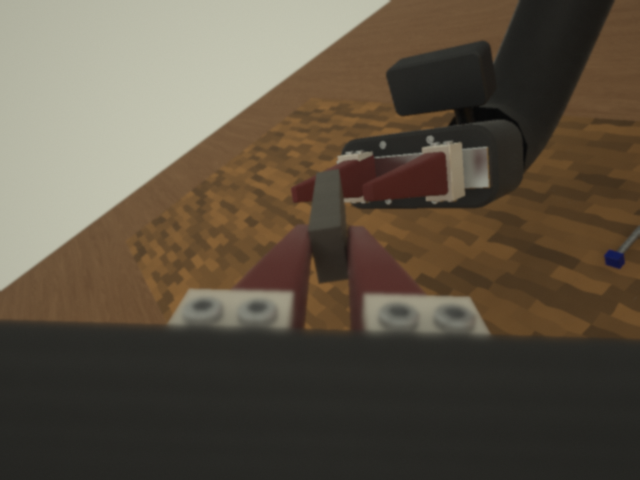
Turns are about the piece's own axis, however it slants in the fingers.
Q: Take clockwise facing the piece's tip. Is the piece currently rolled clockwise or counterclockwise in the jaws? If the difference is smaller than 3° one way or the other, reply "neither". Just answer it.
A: Clockwise
